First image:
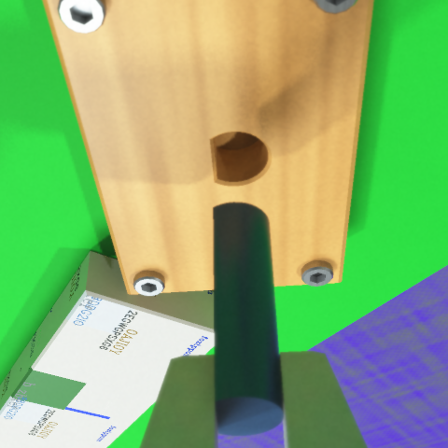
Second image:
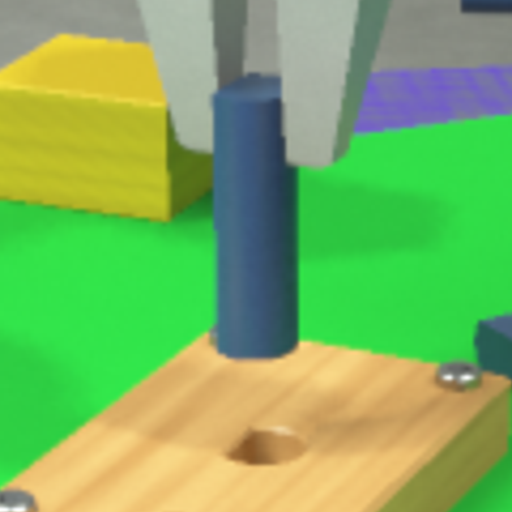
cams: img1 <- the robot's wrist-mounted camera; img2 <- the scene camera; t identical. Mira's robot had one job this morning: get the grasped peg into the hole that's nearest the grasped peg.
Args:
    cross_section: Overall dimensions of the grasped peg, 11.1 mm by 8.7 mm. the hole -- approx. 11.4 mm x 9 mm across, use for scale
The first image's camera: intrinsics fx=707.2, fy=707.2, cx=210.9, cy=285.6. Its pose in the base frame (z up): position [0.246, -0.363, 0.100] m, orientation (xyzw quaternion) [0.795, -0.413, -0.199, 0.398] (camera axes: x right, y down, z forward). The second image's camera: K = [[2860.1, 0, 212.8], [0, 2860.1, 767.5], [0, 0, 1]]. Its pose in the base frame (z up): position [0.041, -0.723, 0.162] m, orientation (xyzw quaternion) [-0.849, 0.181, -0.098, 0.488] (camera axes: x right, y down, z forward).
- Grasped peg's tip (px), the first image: [234, 226]
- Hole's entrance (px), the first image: [234, 159]
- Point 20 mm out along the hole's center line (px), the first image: [239, 251]
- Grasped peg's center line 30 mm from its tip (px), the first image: [240, 396]
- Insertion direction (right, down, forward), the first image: [-0.01, -0.80, 0.60]
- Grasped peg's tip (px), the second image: [255, 344]
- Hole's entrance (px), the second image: [262, 445]
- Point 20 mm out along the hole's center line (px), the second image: [262, 298]
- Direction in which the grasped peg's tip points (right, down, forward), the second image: [0.02, 0.86, 0.50]
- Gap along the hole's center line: 14.1 mm
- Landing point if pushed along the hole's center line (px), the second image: [255, 447]
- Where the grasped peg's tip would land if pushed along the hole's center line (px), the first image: [231, 164]

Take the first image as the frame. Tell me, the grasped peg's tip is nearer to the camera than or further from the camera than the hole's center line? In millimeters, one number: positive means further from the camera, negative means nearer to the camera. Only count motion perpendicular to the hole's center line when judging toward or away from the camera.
1.0

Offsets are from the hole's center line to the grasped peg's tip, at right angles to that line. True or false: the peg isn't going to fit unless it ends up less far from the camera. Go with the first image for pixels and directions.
True

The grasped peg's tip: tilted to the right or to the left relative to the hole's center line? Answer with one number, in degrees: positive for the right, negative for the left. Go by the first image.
0
